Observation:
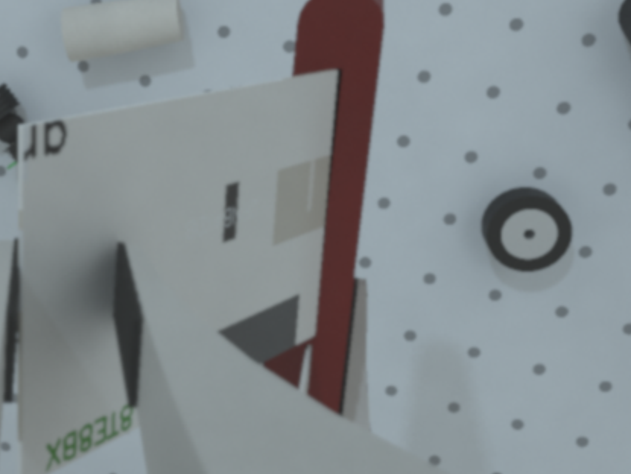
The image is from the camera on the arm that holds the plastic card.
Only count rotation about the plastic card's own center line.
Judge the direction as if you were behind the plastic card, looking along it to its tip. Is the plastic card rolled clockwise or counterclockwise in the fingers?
Counterclockwise
